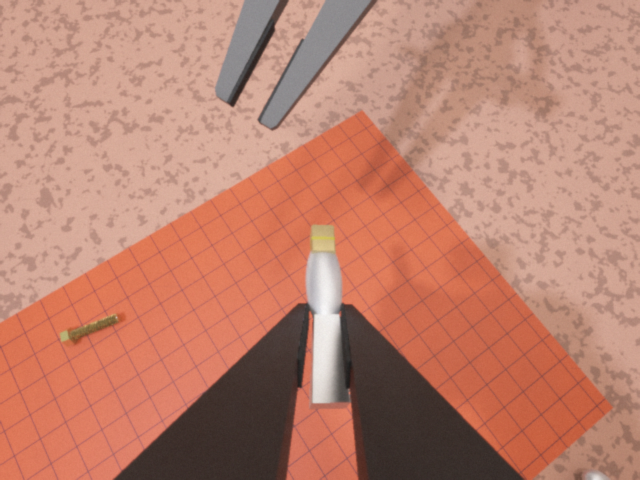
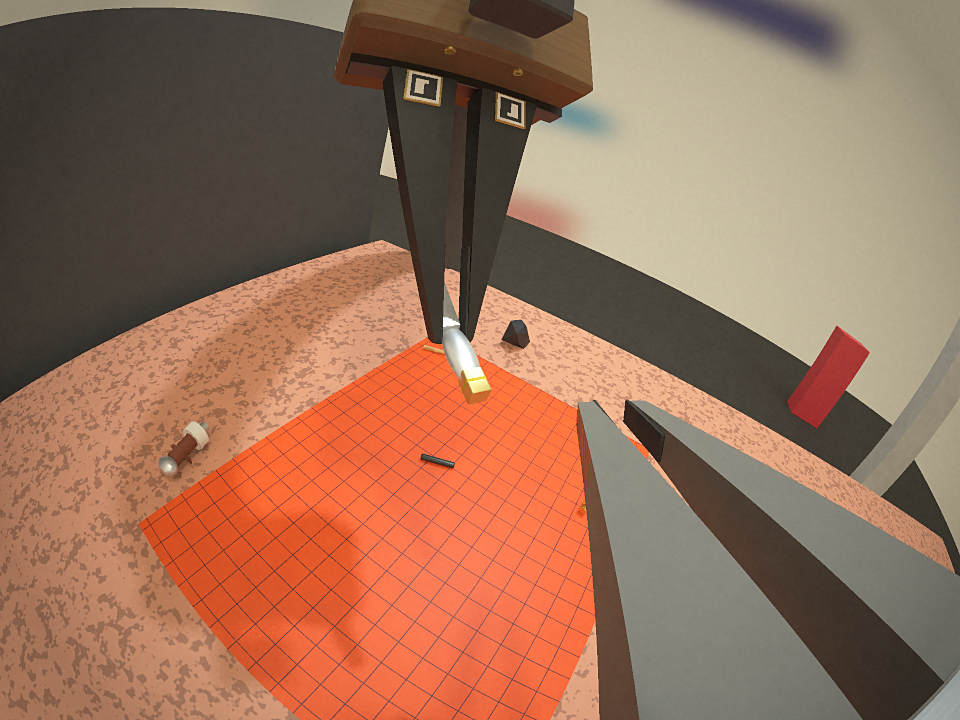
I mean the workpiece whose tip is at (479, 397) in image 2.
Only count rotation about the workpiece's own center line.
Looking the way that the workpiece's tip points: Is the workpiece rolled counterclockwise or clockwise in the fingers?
clockwise

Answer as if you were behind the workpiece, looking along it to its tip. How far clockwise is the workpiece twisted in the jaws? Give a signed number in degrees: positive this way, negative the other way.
6

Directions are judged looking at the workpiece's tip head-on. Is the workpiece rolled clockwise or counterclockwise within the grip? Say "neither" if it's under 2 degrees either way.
counterclockwise
